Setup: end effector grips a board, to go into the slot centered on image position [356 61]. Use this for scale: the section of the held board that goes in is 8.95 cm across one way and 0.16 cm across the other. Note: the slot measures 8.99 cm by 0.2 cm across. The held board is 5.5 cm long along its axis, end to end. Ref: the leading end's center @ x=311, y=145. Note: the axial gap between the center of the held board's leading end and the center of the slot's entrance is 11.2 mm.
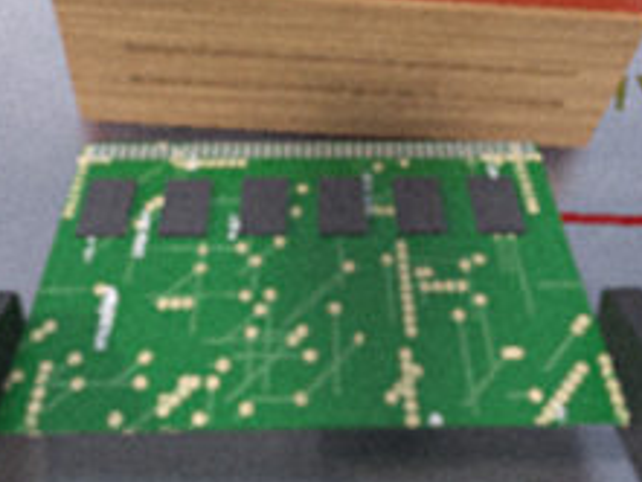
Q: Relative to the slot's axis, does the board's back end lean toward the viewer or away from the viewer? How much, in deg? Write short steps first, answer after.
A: If it were straight, the board would be seen about 47° from end-on
It's seen about 46° from end-on
Its back end leans 47 - 46 = 1° toward the viewer, so its leading end points away from the viewer
So: toward, 1 deg
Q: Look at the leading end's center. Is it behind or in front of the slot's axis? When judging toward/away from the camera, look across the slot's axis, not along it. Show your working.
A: Leading end at x=311, y=145, slot at x=356, y=61
Gap along the axis ≈ 11.2 mm
Pushed straight in, it lands at x=312, y=105
Its miss has a component of 43.8 px away from the viewer
Scale that way ≈ 3.61 px/mm
Offset = 43.8 / 3.61 = 12.1 mm
So: behind
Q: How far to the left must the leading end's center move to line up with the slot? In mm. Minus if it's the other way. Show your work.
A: Leading end at x=311, y=145, slot at x=356, y=61
Gap along the axis ≈ 11.2 mm
Pushed straight in, it lands at x=312, y=105
Its miss has a component of 44.1 px to the left
Scale that way ≈ 4.89 px/mm
Offset = 44.1 / 4.89 = 9.0 mm
So: -9.0
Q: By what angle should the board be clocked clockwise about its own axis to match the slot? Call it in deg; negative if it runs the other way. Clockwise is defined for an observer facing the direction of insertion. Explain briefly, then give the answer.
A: Across its leading end, its midline runs from x=96, y=146 to x=523, y=143
Matched to the slot, that would run from x=93, y=136 to x=520, y=153
So it's rolled about 4° anticlockwise
So: 4
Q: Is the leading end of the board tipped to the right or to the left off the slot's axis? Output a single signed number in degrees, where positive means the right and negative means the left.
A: -1
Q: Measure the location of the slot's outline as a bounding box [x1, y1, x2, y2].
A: [135, 44, 570, 78]
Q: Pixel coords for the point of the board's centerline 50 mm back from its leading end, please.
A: x=313, y=392
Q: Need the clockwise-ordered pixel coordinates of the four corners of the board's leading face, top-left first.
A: x=95, y=143, x=524, y=141, x=522, y=146, x=97, y=149
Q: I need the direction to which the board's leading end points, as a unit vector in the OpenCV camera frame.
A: [-0.02, -0.69, 0.72]
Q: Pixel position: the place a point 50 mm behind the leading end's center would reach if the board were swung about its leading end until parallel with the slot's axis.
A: x=306, y=394
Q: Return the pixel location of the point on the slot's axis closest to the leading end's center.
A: x=357, y=100
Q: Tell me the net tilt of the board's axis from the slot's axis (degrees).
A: 2 deg
